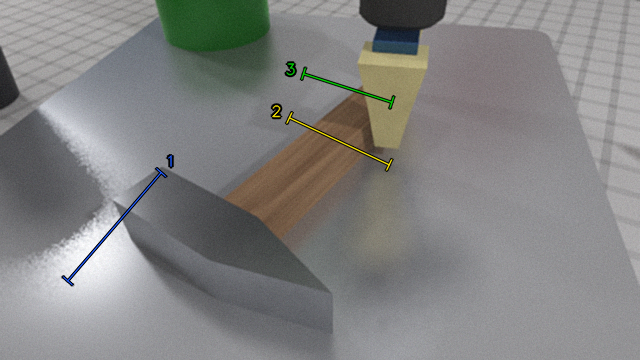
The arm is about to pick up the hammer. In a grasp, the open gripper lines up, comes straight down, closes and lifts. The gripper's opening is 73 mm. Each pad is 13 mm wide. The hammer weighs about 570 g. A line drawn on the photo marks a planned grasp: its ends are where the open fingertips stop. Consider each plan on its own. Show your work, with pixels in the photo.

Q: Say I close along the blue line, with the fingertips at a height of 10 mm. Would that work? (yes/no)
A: Open fingertips: (67, 280) and (161, 172)
Way in: clear.
The fingers overlap it by 17 mm from their tips.
They meet a corner or a slope.
That's too steep for friction to hold.
Answer: no

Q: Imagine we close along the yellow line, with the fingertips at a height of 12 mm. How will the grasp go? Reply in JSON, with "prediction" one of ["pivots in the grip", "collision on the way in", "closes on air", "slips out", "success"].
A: Open fingertips: (289, 117) and (389, 164)
Way in: clear.
The fingers overlap it by 8 mm from their tips.
Width at the pads: 26 mm
Once gripped, the pads press on it about 5° from head-on.
Weight: about 570 g
Center of mass: (223, 232), 89 mm horizontally from the middle of where it's gripped
That's more twist than the pads can resist.
Answer: {"prediction": "pivots in the grip"}
